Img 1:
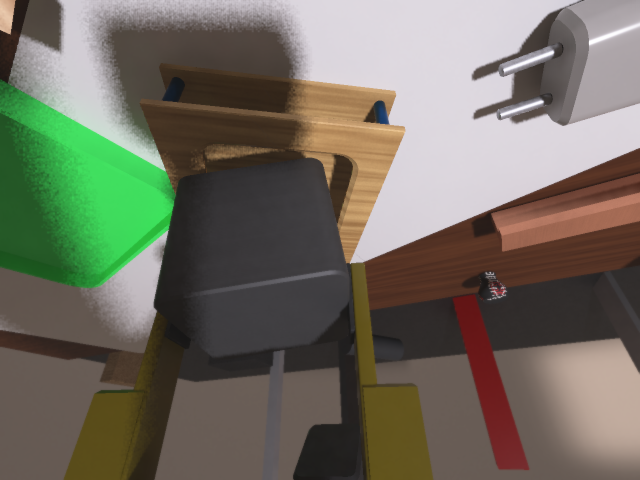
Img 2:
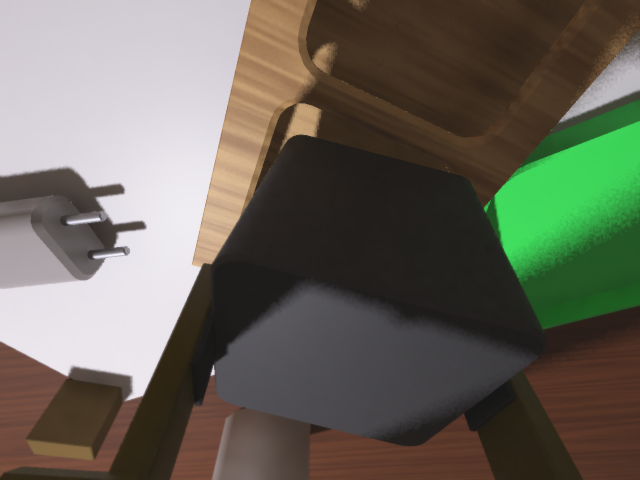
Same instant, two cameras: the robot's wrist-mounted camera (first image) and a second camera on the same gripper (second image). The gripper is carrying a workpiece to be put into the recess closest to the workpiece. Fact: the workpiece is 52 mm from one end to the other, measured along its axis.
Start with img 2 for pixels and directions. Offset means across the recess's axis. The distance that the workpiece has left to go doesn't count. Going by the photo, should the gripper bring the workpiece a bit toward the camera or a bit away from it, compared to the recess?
A bit toward the camera, 3 mm.
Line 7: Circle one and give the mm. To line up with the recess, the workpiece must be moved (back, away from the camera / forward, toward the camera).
Forward, toward the camera, 3 mm
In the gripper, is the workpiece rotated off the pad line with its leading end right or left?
right
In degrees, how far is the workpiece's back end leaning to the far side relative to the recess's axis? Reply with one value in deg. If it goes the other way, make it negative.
0
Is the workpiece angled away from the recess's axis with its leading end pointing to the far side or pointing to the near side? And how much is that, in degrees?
0°
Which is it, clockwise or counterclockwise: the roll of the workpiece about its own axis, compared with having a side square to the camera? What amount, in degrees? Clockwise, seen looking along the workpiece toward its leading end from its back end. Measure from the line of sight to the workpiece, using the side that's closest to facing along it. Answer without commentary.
clockwise, 12°
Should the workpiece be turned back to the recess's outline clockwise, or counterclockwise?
clockwise
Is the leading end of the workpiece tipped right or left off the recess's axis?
right
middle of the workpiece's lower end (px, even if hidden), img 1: (264, 215)
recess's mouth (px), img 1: (278, 203)
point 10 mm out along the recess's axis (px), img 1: (277, 220)
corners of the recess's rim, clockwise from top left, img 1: (197, 144), (357, 159), (332, 242), (220, 236)
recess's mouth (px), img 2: (338, 215)
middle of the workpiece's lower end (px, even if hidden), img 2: (356, 230)
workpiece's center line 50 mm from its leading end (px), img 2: (343, 368)
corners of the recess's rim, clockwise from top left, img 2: (285, 95), (462, 173), (372, 292), (234, 250)
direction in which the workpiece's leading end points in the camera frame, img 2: [0.14, -0.62, 0.77]
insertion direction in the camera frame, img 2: [0.00, -0.61, 0.79]
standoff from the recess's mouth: 7 mm
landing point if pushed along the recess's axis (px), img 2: (354, 219)
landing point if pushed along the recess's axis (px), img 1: (265, 203)
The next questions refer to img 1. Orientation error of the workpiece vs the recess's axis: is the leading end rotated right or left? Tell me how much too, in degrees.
left, 7°
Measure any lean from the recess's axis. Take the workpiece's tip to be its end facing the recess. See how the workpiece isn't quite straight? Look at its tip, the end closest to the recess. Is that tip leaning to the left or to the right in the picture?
Left
